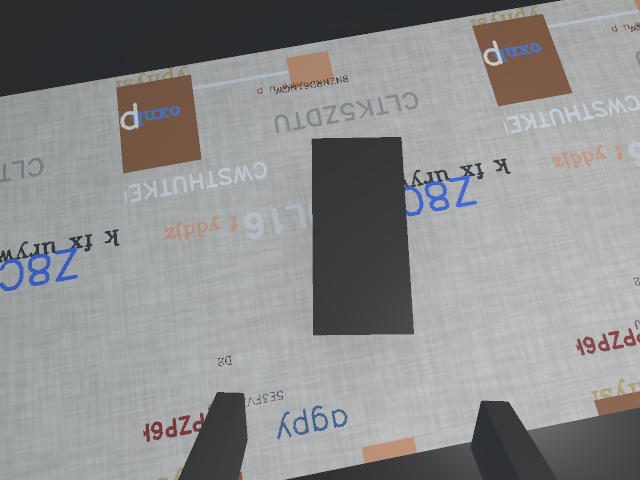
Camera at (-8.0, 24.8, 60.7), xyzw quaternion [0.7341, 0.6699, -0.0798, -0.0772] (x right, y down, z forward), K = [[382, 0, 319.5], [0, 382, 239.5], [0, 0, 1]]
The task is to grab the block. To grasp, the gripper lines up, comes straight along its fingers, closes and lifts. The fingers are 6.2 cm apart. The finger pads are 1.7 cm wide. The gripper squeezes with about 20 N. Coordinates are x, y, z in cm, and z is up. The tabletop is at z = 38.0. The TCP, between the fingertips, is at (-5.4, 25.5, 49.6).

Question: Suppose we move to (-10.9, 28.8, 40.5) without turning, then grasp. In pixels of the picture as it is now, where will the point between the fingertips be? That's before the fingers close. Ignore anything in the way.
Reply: (393, 263)

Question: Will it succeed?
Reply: No

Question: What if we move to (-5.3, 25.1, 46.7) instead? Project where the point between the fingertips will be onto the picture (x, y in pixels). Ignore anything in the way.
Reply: (340, 405)

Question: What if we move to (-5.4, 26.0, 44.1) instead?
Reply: (359, 387)

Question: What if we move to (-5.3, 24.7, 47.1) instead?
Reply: (329, 408)

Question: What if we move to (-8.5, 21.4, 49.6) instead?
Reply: (204, 318)

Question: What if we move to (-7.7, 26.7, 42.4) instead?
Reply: (367, 329)

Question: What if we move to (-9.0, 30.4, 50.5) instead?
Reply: (529, 268)
